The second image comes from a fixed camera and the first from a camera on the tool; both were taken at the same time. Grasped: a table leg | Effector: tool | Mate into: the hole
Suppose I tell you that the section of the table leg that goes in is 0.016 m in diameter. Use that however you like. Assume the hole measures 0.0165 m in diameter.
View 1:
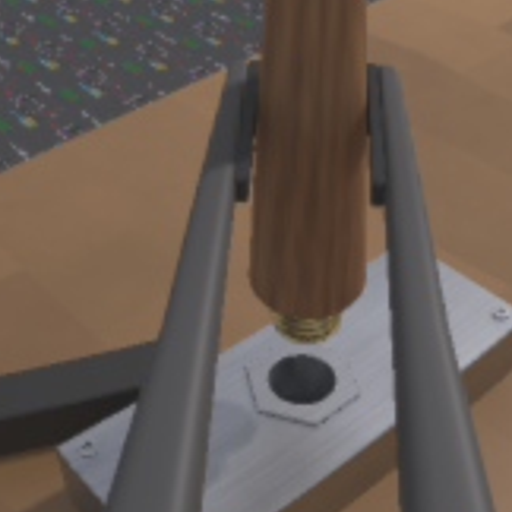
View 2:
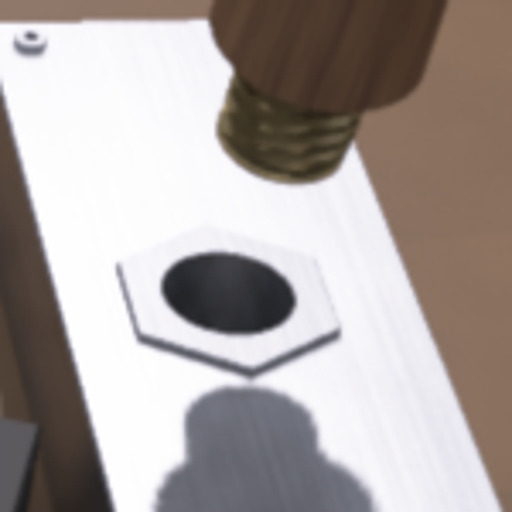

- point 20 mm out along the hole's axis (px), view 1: (305, 320)
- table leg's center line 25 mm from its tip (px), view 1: (308, 240)
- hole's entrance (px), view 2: (228, 293)
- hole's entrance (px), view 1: (302, 379)
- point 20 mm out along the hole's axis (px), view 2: (259, 154)
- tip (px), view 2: (279, 143)
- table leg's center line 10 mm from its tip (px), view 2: (304, 73)
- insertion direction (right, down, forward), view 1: [-0.04, 0.87, 0.50]
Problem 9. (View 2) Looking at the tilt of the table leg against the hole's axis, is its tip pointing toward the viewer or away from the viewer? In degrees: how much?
4° away
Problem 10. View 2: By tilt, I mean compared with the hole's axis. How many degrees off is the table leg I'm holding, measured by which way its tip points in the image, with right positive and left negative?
-6°
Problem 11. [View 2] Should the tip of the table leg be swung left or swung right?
It should be swung right.
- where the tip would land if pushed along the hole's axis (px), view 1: (302, 385)
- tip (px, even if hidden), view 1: (306, 318)
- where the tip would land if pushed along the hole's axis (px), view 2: (242, 299)
